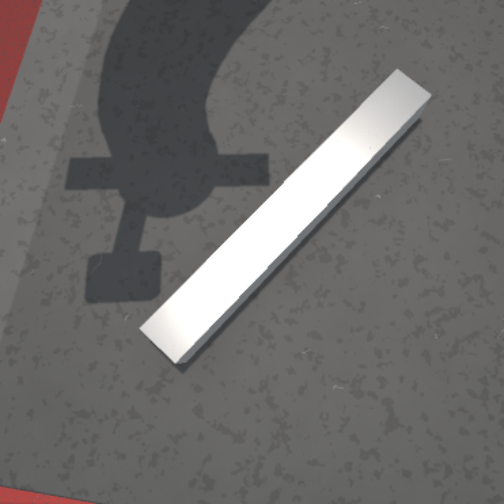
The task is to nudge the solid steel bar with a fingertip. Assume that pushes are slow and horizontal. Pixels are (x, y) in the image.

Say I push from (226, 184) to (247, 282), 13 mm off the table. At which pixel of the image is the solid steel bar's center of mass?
(294, 211)

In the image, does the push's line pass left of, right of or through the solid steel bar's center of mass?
Left of it

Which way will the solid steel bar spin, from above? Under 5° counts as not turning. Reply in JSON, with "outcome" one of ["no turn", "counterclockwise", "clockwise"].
{"outcome": "counterclockwise"}
